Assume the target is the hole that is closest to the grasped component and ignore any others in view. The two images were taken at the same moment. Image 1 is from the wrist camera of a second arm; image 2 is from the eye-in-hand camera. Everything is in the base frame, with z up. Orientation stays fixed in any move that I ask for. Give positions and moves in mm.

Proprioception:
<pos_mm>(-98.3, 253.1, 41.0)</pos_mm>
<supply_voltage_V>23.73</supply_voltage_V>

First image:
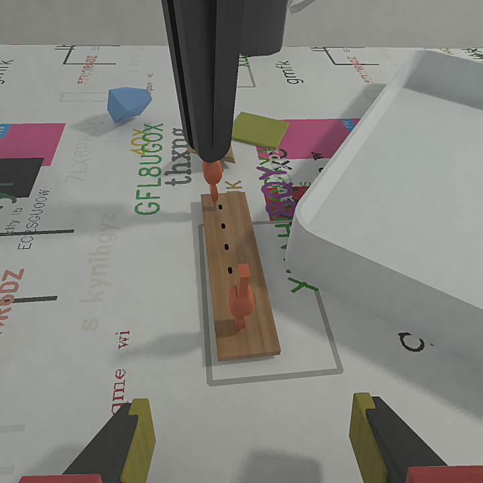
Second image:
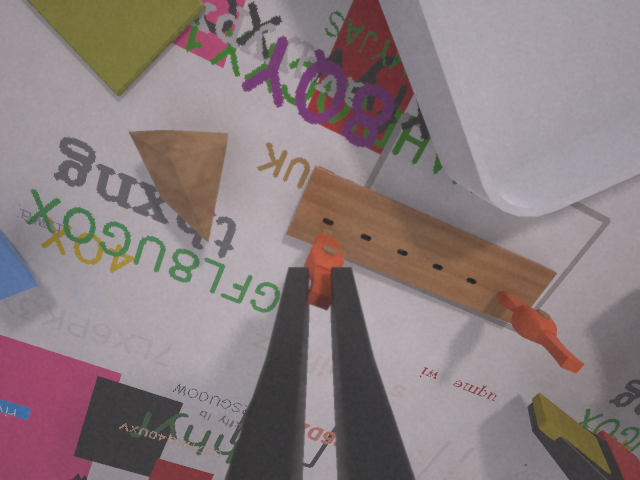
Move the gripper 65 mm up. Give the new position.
(-98.3, 253.1, 106.0)
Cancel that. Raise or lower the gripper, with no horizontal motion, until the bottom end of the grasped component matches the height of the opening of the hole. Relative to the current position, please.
(0.0, 0.0, -0.3)
